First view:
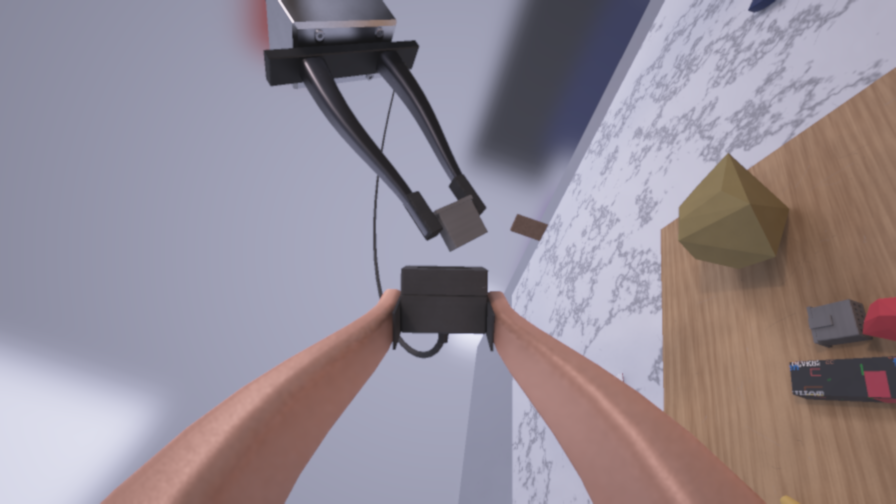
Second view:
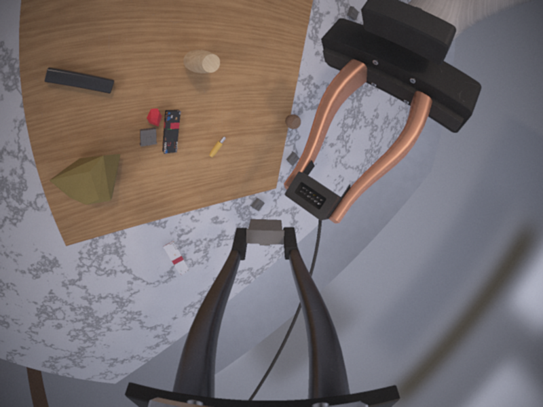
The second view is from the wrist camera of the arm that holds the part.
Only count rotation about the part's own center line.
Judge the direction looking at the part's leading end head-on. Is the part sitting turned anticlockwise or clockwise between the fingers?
Anticlockwise
